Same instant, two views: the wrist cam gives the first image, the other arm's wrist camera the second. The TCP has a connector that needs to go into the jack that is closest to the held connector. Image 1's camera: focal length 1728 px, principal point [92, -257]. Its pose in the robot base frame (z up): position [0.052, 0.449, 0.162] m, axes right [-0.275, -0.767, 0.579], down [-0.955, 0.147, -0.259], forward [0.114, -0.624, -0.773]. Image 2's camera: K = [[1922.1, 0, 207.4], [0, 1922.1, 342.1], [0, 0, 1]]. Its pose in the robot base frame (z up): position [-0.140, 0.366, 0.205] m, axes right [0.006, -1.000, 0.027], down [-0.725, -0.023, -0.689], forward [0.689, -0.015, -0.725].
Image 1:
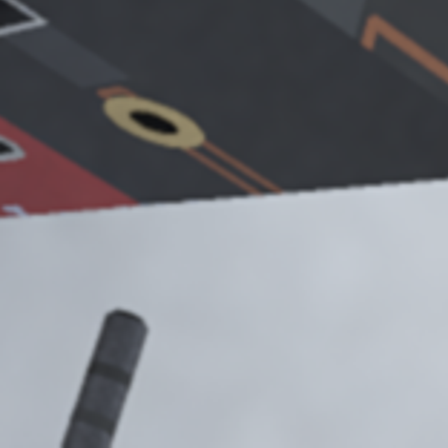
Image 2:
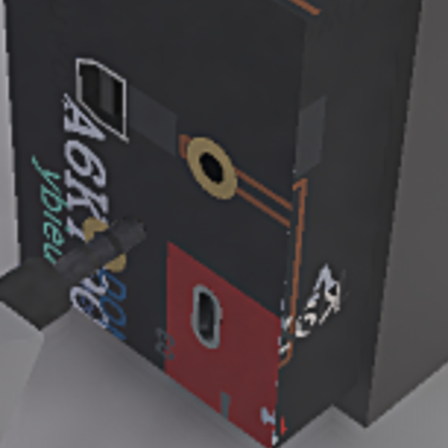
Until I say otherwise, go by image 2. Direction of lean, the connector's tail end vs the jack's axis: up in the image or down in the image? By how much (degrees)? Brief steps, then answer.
Leading end at [137, 225]
10 mm back along its center line: [74, 267]
If it were straight, that would be at [74, 267]
The difference has a component of 0.0 px down in the image
At about 8.8 px/mm, that's 0.0 / 8.8 = 0.0 mm
Its tail end leans asin(0.0 / 10) = 0° that way
=> 0°
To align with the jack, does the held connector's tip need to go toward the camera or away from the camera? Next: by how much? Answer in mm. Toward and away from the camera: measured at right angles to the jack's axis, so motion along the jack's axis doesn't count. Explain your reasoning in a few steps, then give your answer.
Image 2: leading end at [137, 225], jack at [212, 167]
Image 1: leading end at [129, 315], jack at [153, 122]
Let g be the gap along the axis, d the offset away from image 2's camera, and s the offset downward in image 2
s ≈ 0.8 mm
In image 2 it looks 11.0 mm out along the axis: 0.83 g + 0.55 d = 11.0
In image 1 it looks 3.0 mm across the axis (right is positive): -0.94 d + 0.34 s = 3.0
Solving: g = 15.2 mm, d = -2.9 mm
=> away, 2.9 mm
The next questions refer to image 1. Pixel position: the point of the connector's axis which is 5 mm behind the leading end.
[107, 380]
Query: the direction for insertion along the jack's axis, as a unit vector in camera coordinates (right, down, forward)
[0.33, -0.79, 0.51]
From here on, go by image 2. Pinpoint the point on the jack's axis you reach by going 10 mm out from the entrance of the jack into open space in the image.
[153, 206]
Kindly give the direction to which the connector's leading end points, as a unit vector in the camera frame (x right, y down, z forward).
[0.70, -0.51, 0.51]
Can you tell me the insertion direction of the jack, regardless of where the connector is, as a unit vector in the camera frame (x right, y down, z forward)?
[0.70, -0.51, 0.51]
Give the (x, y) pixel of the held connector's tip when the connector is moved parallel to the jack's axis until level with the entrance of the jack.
[227, 166]
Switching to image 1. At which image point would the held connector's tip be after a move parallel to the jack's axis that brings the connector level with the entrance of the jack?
[189, 134]
